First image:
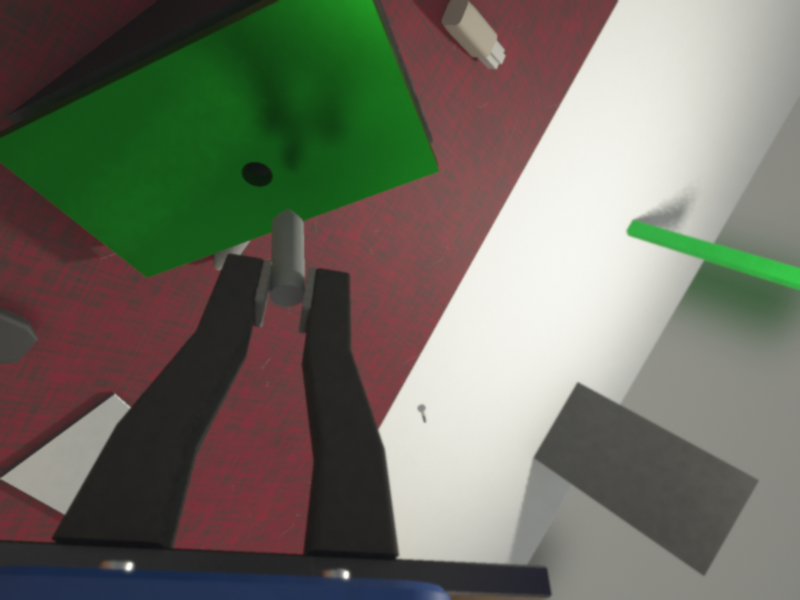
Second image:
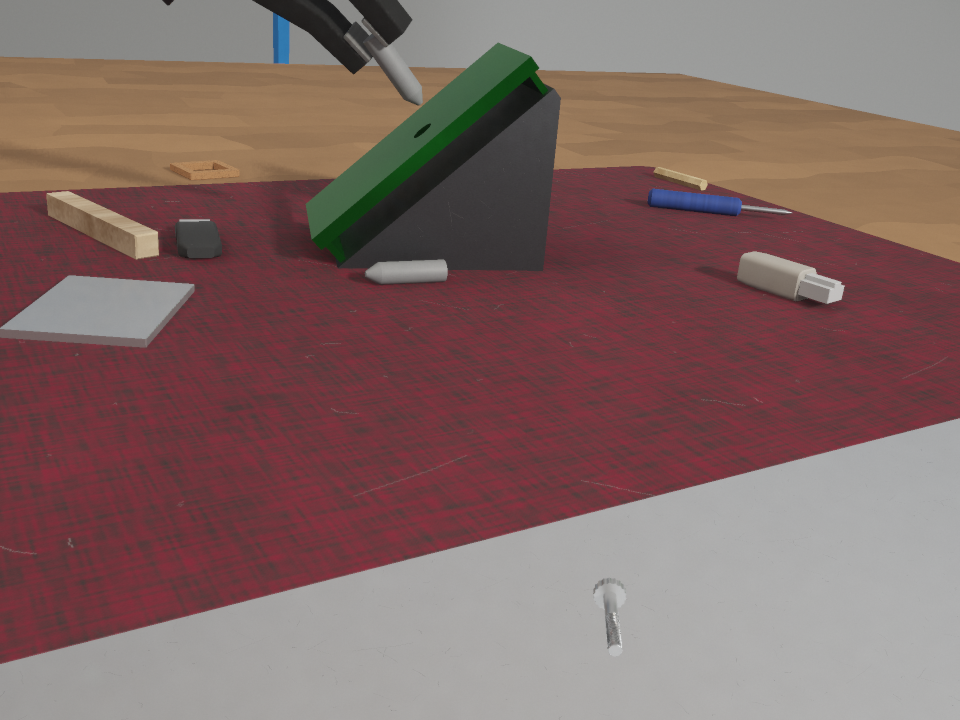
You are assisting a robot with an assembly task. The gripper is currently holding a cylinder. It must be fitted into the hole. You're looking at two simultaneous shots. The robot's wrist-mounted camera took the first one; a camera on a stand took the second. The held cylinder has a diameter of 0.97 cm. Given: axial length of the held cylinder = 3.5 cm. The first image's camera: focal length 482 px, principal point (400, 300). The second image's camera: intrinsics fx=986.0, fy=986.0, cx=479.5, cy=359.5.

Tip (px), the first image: (288, 212)
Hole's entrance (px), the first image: (257, 174)
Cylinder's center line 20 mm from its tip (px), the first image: (287, 257)
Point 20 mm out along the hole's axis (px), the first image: (250, 215)
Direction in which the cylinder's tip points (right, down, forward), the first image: [-0.14, -0.78, 0.61]
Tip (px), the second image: (420, 103)
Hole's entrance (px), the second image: (422, 130)
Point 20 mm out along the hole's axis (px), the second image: (394, 95)
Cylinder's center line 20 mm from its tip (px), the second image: (393, 65)
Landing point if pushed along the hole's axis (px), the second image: (437, 124)
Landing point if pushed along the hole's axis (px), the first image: (290, 189)
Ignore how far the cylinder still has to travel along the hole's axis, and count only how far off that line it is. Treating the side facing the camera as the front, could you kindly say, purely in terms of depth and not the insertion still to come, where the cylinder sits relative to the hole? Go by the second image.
In front of it
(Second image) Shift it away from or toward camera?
Away
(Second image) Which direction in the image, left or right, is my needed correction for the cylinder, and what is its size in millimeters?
Left, 6.7 mm
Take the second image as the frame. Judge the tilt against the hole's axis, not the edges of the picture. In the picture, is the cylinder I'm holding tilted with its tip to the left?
Yes
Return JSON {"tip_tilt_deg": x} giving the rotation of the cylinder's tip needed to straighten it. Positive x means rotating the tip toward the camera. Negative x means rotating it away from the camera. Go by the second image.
{"tip_tilt_deg": 2}
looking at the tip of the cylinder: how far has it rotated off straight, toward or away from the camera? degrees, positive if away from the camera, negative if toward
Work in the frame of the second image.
+2°
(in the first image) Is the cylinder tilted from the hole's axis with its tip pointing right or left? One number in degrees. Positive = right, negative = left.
-3
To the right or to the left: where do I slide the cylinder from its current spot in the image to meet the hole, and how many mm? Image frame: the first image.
To the left, 11.1 mm
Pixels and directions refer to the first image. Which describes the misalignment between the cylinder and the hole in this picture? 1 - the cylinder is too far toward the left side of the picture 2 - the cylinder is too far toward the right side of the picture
2
